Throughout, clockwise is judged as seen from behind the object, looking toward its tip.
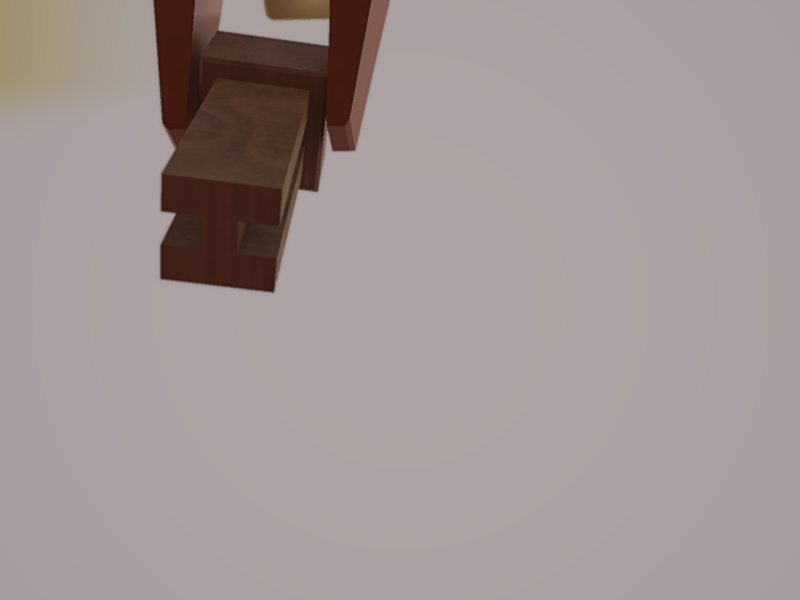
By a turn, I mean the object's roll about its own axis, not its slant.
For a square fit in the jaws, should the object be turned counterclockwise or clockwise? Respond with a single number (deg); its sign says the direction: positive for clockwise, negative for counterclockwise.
10
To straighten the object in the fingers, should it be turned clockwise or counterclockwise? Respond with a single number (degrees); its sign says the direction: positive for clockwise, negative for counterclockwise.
10
